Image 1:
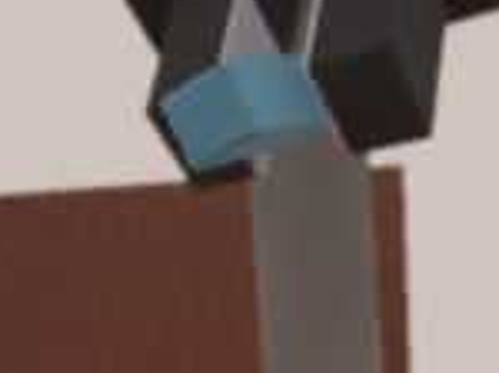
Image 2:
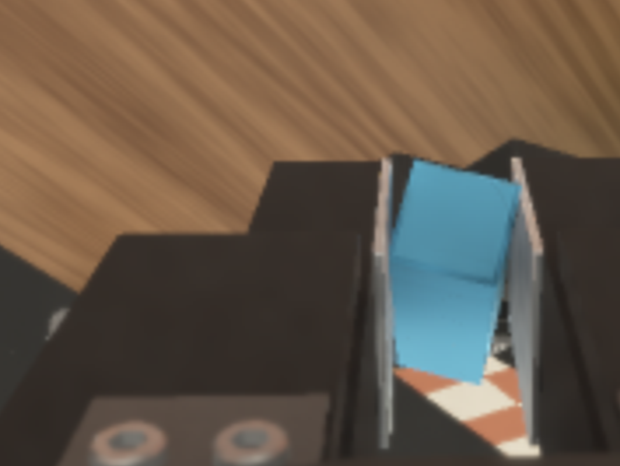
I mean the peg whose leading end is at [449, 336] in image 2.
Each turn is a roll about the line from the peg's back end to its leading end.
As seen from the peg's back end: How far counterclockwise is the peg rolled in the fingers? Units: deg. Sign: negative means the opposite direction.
-15

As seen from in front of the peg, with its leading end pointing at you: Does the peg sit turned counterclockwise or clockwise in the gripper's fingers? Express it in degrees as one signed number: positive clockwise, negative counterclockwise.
-15

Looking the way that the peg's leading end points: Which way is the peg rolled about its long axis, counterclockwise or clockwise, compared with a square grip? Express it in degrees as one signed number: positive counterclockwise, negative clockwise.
-15

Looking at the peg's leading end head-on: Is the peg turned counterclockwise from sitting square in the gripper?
yes
